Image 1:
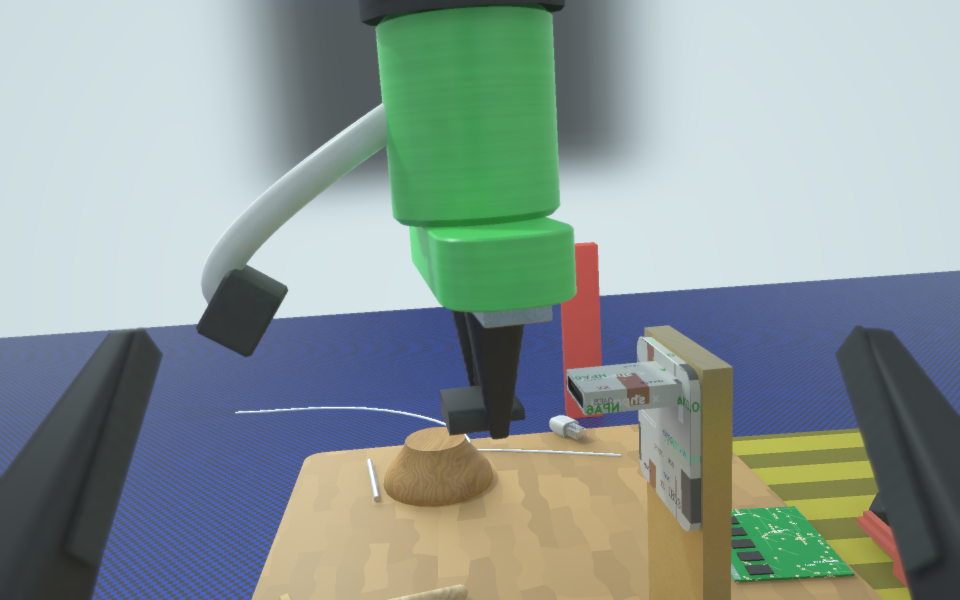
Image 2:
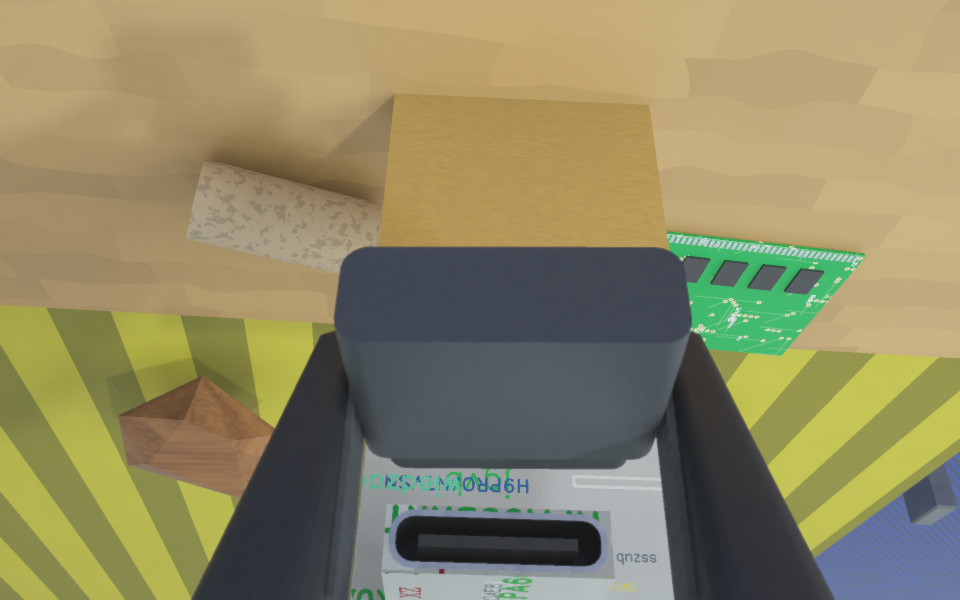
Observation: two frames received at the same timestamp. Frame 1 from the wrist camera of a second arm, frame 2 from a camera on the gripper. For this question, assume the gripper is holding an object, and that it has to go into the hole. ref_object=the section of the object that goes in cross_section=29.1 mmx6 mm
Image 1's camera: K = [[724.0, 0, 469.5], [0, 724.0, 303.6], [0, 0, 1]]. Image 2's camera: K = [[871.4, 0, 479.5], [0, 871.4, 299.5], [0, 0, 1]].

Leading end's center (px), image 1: (517, 403)
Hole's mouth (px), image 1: (575, 391)
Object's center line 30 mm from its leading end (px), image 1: (450, 411)
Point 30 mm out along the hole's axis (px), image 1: (508, 397)
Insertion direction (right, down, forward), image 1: [0.99, -0.09, 0.08]
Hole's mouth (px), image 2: (498, 540)
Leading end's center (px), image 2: (508, 446)
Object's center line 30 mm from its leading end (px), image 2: (511, 308)
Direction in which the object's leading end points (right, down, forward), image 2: [0.02, 0.57, 0.82]
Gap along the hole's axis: 26.0 mm
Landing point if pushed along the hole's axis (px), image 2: (495, 523)
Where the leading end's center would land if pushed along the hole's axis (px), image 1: (575, 397)
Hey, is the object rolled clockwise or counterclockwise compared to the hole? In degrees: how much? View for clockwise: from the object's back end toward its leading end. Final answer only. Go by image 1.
0 deg
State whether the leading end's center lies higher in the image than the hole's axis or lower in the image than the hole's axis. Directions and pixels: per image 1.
Lower
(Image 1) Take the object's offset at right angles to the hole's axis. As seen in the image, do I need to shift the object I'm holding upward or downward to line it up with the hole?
upward
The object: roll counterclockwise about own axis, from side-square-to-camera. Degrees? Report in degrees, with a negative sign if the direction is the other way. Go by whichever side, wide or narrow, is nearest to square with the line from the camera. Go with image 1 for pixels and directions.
-21
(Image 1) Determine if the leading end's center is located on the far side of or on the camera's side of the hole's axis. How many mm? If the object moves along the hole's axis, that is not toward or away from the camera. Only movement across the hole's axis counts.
Far side, 0.4 mm
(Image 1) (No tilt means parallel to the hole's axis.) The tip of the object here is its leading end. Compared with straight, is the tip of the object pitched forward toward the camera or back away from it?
The tip is pitched back away from the camera.
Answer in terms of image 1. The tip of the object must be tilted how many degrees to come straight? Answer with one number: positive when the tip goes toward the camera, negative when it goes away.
+3°
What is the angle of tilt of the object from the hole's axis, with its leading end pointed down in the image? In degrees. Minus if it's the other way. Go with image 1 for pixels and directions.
-1
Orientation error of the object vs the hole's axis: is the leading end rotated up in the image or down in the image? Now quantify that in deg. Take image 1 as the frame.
Up, 1 deg
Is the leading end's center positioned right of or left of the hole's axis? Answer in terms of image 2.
Left
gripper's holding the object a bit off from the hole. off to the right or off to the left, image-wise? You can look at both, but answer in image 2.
to the left
